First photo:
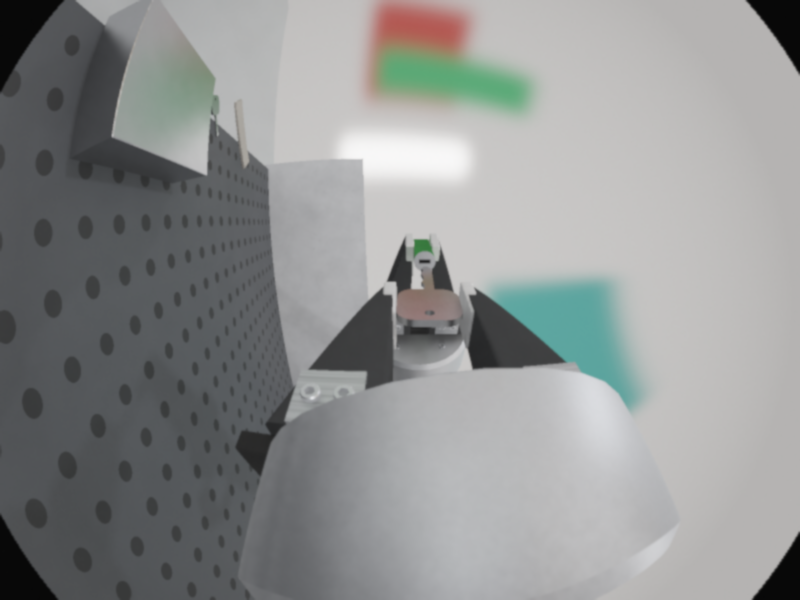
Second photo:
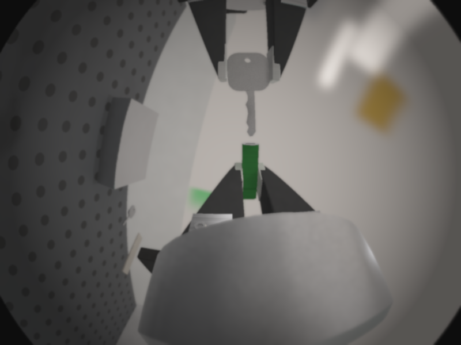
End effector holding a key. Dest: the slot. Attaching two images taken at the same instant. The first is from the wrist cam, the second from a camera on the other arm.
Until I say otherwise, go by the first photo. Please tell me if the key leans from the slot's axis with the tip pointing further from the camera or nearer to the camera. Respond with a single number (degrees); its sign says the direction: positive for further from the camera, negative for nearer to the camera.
-1
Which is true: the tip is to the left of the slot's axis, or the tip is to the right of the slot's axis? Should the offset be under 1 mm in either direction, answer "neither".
neither
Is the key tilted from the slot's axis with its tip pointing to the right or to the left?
right
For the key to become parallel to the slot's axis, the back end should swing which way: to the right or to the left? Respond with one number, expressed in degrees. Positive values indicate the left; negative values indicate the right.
-3
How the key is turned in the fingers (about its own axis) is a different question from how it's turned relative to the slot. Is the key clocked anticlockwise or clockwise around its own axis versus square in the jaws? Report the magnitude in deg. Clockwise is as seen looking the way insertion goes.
0°
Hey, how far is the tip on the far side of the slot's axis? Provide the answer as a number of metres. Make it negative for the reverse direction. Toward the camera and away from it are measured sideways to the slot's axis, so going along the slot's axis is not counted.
0.0022
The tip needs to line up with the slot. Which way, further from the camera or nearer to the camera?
nearer
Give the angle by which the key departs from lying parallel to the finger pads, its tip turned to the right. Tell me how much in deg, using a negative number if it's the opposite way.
3
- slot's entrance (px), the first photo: (424,261)
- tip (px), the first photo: (425,268)
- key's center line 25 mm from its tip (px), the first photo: (427,287)
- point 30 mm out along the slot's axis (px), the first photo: (429,282)
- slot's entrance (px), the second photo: (250,143)
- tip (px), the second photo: (250,136)
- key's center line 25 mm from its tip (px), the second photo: (249,98)
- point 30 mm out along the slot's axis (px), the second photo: (250,99)
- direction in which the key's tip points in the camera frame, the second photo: [0.05, 0.94, 0.35]
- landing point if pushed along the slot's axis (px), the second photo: (250,144)
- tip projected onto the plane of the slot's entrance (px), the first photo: (424,265)
